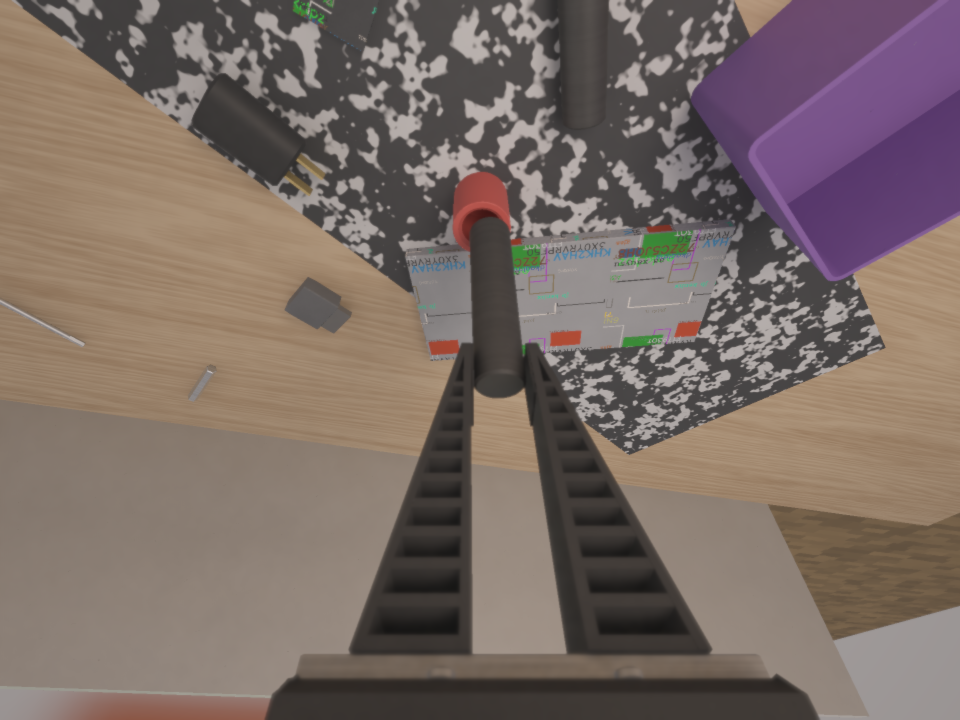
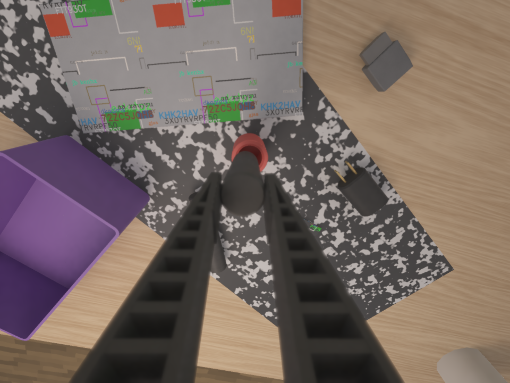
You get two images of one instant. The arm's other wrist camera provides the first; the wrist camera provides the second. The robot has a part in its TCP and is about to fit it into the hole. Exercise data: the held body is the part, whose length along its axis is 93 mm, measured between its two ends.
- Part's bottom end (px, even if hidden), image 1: (489, 232)
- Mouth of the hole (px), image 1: (481, 229)
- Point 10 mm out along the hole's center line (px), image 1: (482, 239)
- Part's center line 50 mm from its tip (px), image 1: (494, 305)
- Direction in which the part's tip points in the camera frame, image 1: [-0.02, -0.81, 0.58]
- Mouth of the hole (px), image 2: (249, 158)
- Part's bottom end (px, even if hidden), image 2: (245, 163)
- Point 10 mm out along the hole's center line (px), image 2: (250, 161)
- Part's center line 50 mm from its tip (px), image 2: (244, 175)
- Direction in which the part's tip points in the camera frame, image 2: [0.00, -0.26, 0.96]
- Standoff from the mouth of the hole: 7.4 mm
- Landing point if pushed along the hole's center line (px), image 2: (245, 161)
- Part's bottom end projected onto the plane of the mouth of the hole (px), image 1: (489, 225)
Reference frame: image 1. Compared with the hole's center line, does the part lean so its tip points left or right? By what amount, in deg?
Left, 1°
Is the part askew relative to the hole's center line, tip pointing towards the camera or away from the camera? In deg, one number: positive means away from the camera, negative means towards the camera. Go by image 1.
-8
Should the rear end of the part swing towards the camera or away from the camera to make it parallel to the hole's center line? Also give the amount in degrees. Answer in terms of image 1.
Towards, 8°
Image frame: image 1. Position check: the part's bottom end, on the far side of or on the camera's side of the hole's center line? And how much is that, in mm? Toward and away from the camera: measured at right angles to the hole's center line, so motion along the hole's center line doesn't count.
Camera's side, 2.2 mm
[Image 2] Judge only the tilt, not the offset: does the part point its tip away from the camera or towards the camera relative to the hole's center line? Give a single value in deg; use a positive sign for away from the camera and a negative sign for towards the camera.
8
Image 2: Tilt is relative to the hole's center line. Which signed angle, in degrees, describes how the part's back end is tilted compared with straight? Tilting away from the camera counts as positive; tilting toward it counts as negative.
-8°
